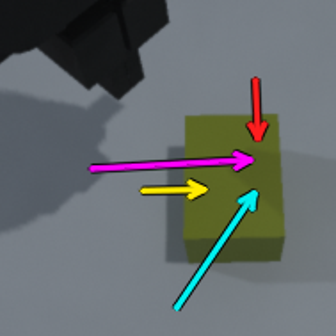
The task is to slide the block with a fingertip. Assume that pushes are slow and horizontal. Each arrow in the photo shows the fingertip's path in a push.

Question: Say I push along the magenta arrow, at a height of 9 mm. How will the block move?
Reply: It slides, and turns clockwise by about 45° (seen from above).
